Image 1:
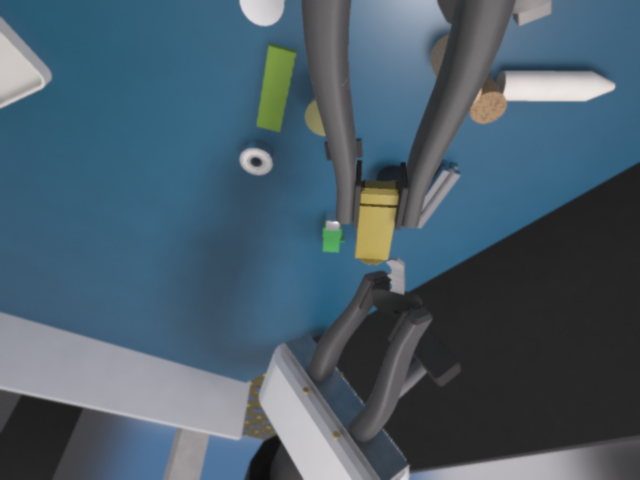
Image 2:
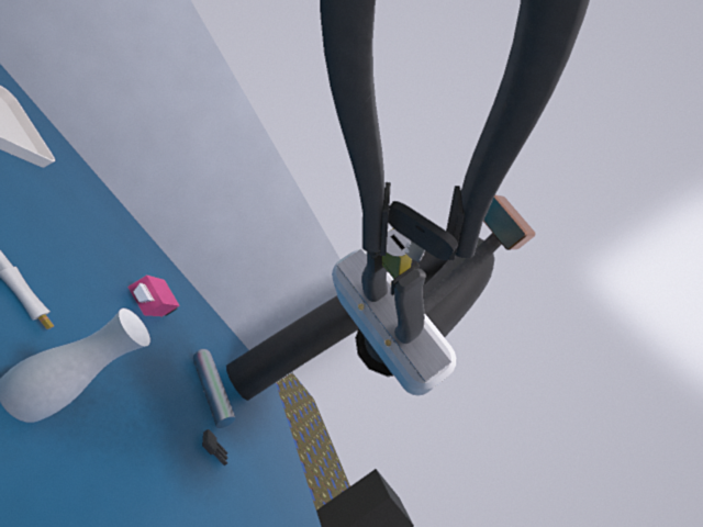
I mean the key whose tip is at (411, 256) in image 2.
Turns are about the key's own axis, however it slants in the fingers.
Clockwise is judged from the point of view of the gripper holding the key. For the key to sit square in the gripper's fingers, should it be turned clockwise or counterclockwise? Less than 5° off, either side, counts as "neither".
counterclockwise

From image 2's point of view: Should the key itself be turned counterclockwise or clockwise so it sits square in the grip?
counterclockwise
